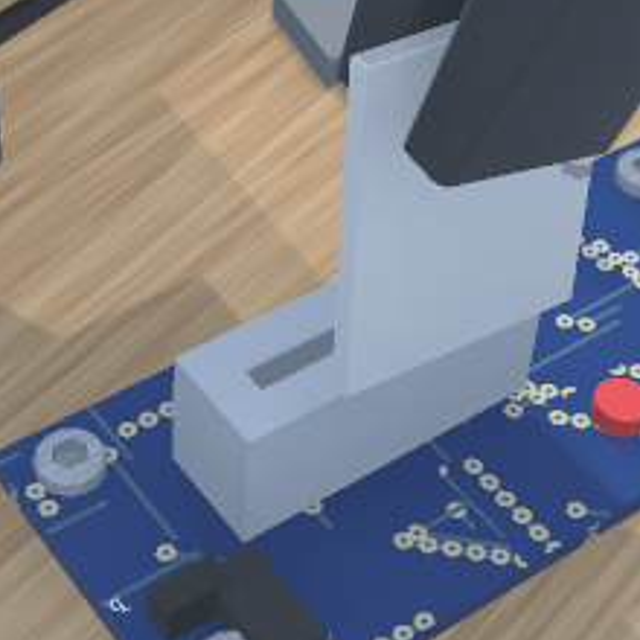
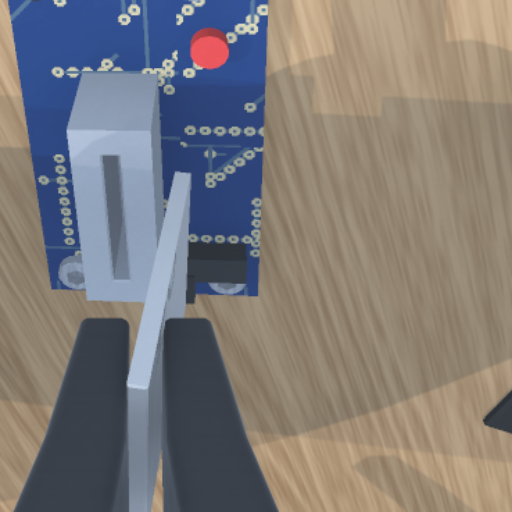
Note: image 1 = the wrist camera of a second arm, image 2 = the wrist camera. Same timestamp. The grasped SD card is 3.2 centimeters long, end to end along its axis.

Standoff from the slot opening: 5.1 mm
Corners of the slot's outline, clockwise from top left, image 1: (245, 369), (460, 262), (476, 277), (261, 386)
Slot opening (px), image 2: (116, 222)
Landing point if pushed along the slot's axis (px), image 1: (448, 381)
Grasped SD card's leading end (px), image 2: (180, 241)
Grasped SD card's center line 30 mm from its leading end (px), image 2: (140, 448)
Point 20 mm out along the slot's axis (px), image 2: (97, 340)
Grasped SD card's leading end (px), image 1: (454, 341)
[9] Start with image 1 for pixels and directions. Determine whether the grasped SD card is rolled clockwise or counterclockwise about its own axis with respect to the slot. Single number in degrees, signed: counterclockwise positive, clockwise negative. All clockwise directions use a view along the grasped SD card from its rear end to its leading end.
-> -3
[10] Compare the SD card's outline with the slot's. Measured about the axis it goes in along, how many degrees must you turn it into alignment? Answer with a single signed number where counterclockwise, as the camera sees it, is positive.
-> +3 degrees
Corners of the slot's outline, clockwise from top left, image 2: (101, 156), (119, 156), (129, 281), (113, 280)
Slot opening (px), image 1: (364, 322)
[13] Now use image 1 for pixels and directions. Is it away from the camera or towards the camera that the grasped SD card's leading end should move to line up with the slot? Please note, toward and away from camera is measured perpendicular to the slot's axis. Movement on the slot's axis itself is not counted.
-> Away
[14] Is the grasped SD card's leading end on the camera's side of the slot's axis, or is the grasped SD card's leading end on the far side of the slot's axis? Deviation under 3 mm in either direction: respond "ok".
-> Camera's side
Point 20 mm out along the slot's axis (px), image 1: (383, 154)
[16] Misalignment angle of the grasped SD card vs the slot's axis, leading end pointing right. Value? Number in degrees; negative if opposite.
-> 2
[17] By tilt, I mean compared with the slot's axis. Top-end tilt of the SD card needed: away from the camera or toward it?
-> The top end needs tilting 6° toward the camera.
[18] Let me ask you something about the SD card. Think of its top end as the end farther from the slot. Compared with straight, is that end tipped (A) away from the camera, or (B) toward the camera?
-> A
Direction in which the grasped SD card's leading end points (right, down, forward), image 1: [-0.03, 0.80, 0.60]
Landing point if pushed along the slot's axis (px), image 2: (182, 214)
